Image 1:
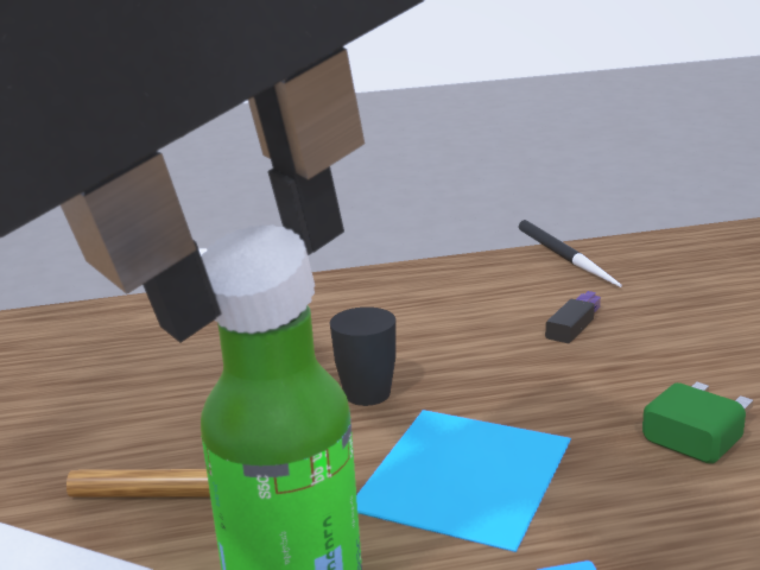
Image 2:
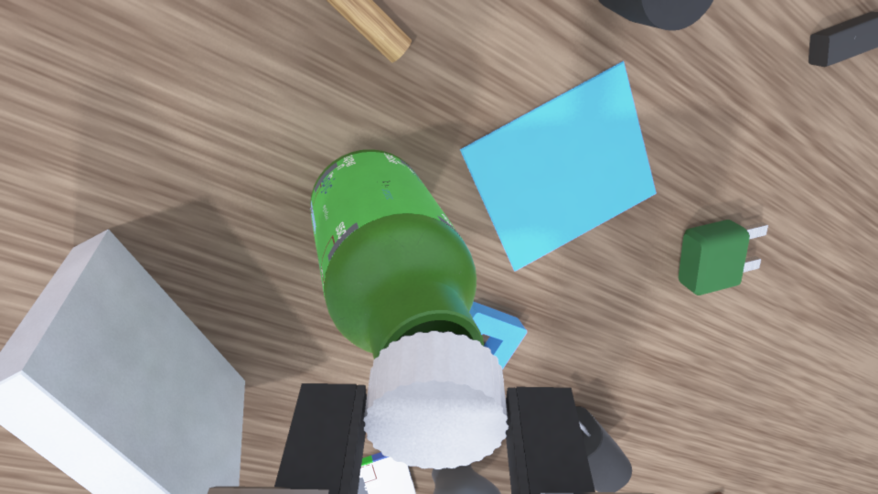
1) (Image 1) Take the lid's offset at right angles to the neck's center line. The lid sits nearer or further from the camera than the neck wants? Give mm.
Nearer, 1.2 mm.
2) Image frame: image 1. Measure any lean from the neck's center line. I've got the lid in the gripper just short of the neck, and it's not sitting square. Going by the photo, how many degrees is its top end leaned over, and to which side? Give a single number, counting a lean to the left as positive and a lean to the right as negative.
8°
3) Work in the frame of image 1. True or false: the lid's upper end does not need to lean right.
false
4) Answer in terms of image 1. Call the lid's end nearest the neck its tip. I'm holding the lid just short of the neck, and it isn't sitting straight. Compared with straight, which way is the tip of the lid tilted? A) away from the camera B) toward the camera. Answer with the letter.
A
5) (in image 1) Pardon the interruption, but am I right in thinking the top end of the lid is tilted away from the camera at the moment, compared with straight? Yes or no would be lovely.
No
